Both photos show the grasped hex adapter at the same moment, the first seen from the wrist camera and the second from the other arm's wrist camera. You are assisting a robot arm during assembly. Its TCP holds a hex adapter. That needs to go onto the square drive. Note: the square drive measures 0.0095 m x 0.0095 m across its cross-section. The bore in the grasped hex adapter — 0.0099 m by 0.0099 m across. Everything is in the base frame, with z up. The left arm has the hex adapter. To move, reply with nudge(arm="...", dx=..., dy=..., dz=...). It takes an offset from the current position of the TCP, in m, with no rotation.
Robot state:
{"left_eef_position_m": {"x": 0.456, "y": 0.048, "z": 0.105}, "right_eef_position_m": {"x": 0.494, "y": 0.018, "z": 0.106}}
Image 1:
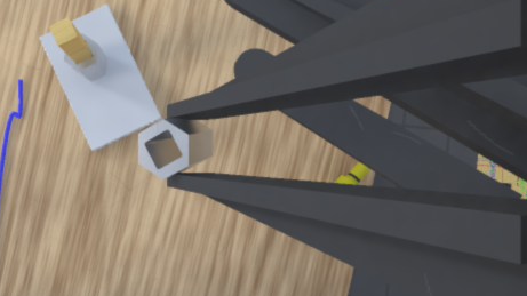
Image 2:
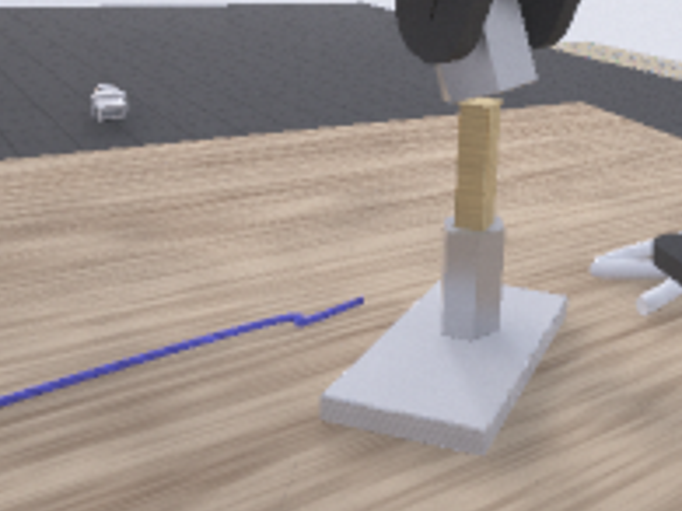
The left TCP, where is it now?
{"x": 0.456, "y": 0.048, "z": 0.105}
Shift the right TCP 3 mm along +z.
nudge(arm="right", dx=0.000, dy=0.000, dz=0.003)
